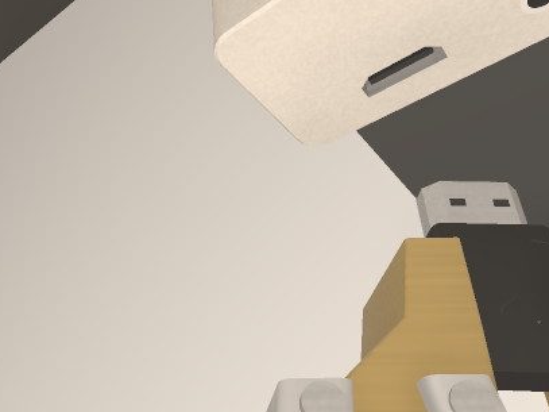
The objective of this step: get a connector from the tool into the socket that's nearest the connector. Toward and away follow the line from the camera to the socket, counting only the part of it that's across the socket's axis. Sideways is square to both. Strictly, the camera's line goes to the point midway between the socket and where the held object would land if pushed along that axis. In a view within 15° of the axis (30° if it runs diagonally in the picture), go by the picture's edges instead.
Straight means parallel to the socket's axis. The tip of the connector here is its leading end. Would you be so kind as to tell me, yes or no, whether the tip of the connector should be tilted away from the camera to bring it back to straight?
No
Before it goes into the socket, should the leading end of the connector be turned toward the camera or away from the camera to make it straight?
toward
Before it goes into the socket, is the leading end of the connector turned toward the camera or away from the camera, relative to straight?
away
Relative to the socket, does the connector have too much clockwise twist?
Yes.
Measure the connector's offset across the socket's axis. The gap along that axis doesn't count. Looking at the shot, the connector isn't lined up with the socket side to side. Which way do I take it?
Left
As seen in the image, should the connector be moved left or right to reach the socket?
Left
